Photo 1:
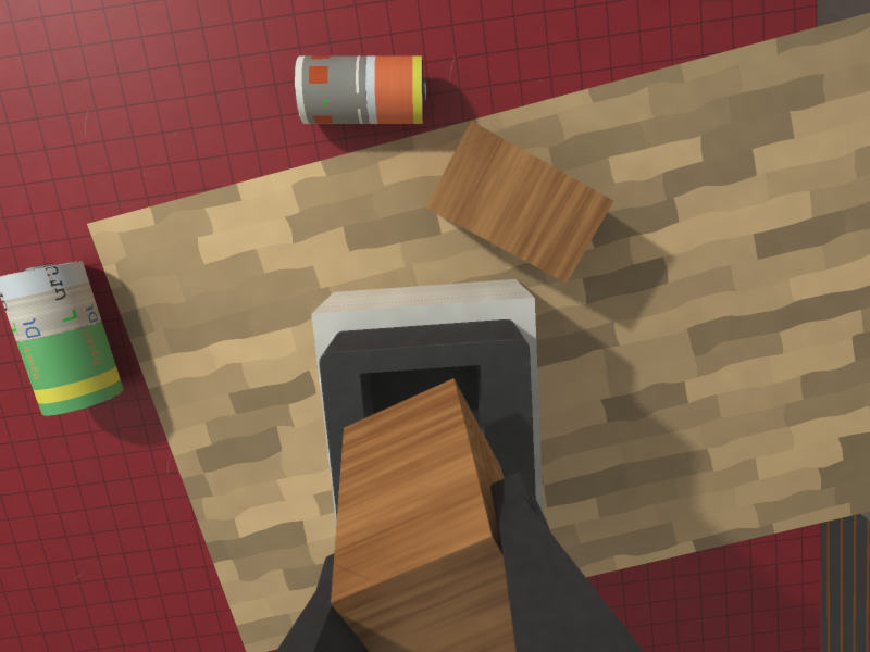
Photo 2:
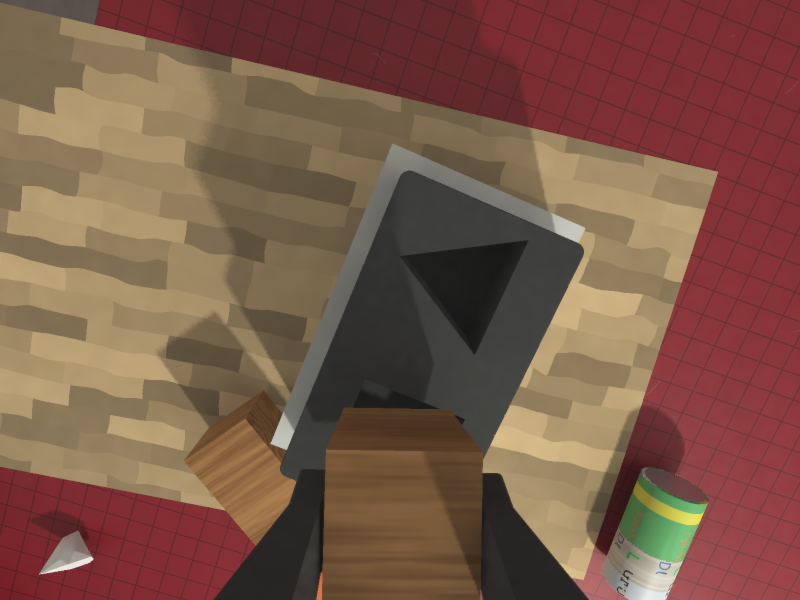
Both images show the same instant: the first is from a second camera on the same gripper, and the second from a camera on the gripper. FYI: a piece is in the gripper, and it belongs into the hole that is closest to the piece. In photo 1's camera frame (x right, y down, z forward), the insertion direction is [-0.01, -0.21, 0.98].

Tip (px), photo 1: [424, 447]
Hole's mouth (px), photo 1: [424, 426]
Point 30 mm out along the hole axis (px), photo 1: [423, 464]
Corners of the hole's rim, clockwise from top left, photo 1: [359, 373], [480, 364], [487, 477], [371, 485]
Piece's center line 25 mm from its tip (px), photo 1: [431, 502]
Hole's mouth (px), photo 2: [394, 445]
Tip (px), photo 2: [395, 461]
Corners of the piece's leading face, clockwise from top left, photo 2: [344, 407], [449, 409], [447, 516], [341, 515]
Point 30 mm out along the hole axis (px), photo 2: [394, 489]
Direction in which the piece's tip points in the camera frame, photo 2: [-0.03, 0.04, 1.00]
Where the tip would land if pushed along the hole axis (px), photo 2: [395, 442]
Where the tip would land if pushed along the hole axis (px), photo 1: [424, 430]

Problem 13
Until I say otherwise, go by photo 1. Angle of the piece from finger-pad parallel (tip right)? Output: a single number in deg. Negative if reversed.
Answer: 1

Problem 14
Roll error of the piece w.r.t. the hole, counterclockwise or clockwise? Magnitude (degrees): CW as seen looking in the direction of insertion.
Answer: 21 deg counterclockwise

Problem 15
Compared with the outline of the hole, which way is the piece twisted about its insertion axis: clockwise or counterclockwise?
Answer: It's twisted counterclockwise.

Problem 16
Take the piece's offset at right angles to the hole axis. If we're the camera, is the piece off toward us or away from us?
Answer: away from us

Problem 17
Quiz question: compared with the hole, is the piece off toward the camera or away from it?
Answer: Away from it

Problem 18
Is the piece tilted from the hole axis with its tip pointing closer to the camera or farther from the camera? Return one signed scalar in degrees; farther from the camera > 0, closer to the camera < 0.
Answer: -13

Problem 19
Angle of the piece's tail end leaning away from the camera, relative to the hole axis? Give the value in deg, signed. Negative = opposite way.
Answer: 13

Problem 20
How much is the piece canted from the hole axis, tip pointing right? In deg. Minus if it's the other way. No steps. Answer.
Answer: -5

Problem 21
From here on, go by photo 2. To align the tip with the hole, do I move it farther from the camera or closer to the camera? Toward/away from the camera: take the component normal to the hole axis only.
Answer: Farther

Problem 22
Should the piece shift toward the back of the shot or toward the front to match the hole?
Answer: Toward the back

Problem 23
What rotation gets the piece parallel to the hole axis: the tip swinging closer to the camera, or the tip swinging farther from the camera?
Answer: Closer

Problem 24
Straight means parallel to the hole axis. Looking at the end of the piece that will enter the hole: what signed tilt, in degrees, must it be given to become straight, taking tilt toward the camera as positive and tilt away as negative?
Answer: 14°
